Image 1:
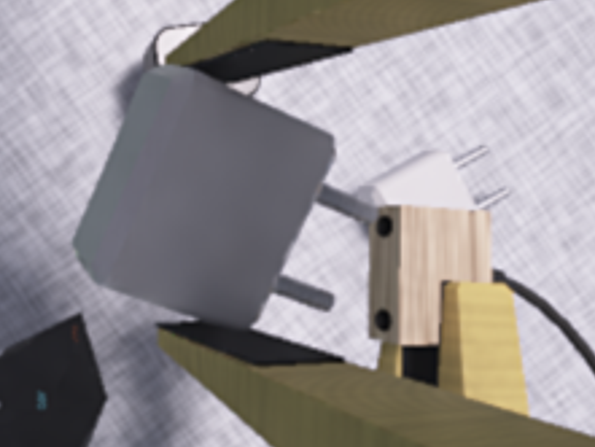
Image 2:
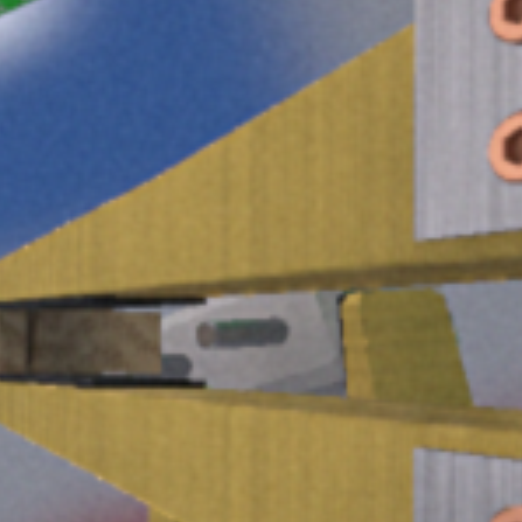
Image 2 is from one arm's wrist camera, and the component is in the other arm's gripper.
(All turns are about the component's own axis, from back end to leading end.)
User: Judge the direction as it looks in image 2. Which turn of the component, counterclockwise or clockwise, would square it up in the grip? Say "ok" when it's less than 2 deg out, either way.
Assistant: Clockwise
